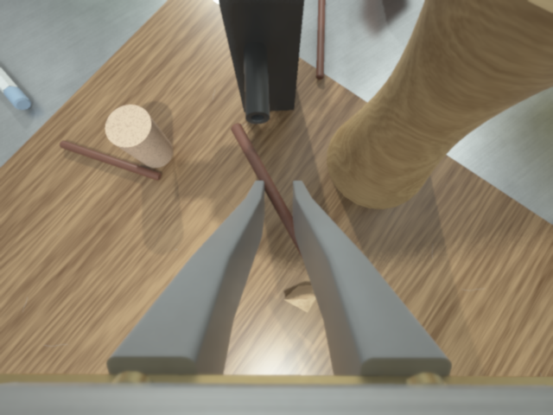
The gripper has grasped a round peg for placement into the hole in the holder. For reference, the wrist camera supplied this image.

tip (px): (235, 125)
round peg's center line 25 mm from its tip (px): (261, 172)
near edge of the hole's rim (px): (257, 115)
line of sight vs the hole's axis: 61°
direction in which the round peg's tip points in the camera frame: [-0.48, -0.87, 0.07]
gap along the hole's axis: 2 mm
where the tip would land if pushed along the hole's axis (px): (235, 121)
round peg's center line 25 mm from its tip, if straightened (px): (236, 177)

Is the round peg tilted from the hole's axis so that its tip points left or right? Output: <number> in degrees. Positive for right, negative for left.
-27

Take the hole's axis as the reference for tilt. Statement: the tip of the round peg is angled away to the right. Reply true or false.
false

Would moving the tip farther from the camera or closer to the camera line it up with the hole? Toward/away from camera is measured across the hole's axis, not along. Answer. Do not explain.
closer

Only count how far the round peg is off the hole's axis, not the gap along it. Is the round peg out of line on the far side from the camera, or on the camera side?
On the far side from the camera, 3 mm.

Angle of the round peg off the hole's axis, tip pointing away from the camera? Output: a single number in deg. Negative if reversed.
-4
